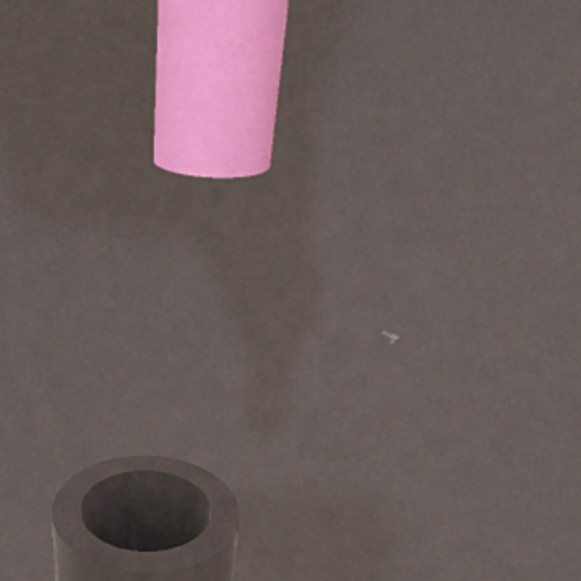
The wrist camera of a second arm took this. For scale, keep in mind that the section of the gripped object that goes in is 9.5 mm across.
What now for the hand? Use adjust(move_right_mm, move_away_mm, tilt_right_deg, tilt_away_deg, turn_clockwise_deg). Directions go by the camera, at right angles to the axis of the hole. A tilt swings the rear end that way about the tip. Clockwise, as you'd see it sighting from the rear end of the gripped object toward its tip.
adjust(-4.4, -10.4, -1, -1, 0)
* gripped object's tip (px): (211,162)
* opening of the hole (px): (145,508)
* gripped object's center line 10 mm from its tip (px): (221,20)
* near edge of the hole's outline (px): (142,551)
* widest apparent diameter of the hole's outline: 131 px
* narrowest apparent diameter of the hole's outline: 81 px
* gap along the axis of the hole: 28.2 mm
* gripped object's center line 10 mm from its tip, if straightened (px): (220,21)
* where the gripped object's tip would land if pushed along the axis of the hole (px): (193,448)
